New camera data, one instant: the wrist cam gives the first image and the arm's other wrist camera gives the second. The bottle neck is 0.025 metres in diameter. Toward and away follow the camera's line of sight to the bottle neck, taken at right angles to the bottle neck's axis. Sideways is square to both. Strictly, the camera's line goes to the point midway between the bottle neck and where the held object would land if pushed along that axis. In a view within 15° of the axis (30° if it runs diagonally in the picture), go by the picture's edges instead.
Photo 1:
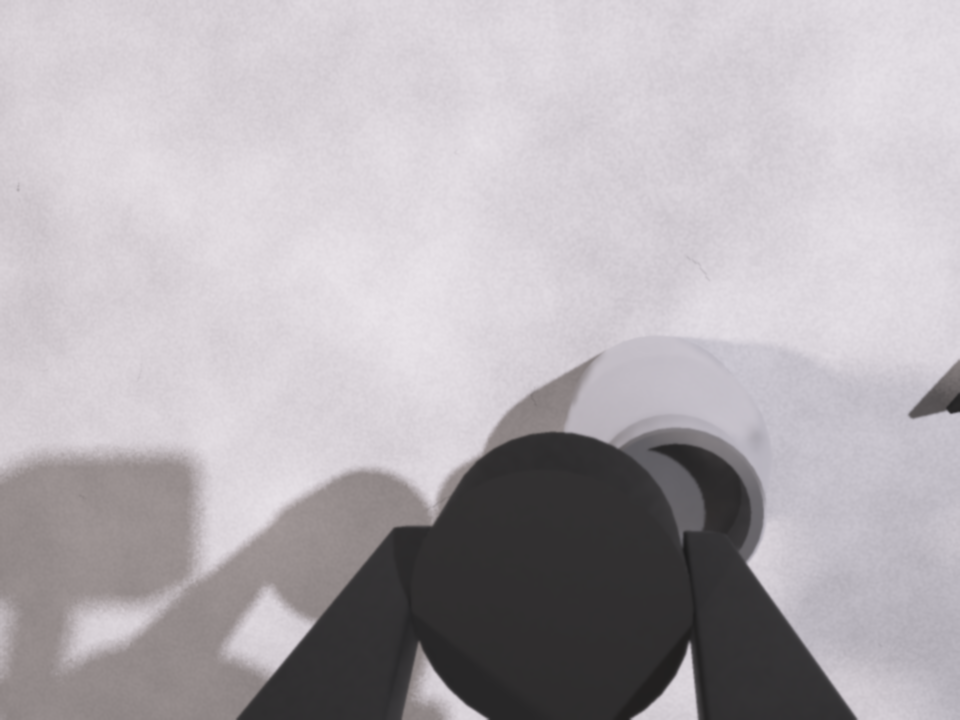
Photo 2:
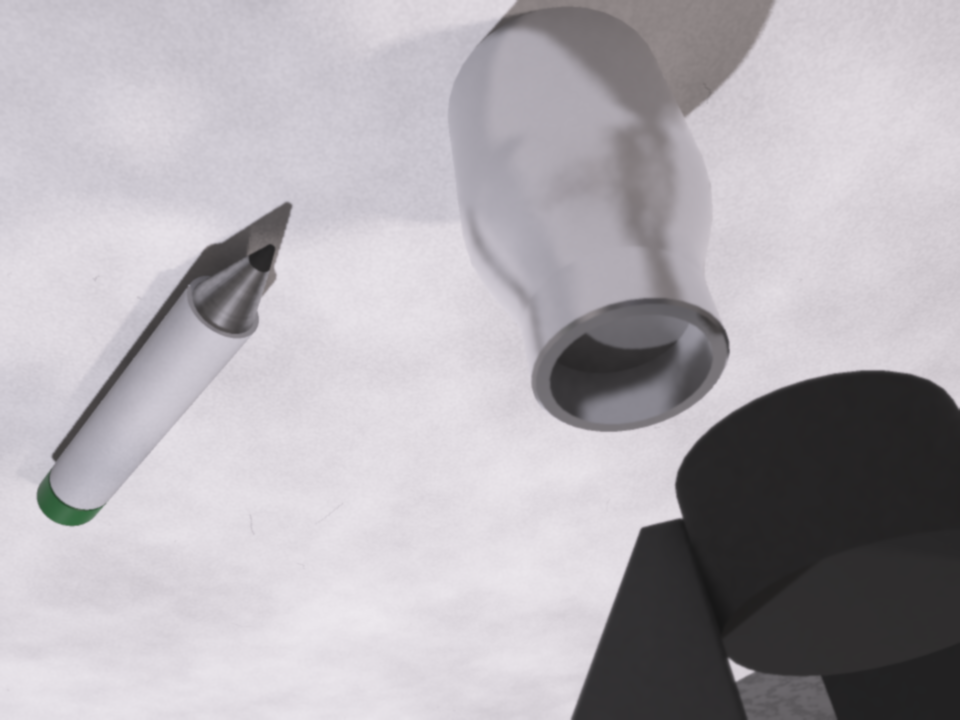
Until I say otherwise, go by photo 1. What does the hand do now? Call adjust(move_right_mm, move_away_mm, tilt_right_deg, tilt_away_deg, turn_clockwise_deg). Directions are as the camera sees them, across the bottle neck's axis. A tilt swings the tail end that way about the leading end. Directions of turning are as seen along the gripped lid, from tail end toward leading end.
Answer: adjust(16.0, 1.4, 0, 0, 0)
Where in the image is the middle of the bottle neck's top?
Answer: (677, 512)
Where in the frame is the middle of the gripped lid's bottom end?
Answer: (558, 546)
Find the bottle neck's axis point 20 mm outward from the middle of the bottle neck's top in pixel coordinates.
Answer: (690, 566)
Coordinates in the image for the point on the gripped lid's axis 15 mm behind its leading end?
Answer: (549, 596)
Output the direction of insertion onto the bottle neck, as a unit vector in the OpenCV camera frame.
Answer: [0.17, -0.14, 0.98]
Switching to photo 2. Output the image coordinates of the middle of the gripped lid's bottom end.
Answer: (811, 460)
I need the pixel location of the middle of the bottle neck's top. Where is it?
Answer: (630, 373)
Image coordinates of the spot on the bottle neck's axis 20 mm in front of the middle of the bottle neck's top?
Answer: (670, 511)
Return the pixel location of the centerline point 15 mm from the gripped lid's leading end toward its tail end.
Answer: (868, 587)
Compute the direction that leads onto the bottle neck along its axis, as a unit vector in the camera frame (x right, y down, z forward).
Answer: [-0.09, -0.73, 0.67]
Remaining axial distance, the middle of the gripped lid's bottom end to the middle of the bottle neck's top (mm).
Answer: 17.3 mm
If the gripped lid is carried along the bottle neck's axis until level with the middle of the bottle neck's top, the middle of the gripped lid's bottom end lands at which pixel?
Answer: (760, 344)
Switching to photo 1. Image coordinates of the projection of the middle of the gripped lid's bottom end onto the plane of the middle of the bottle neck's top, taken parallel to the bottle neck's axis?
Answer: (565, 503)
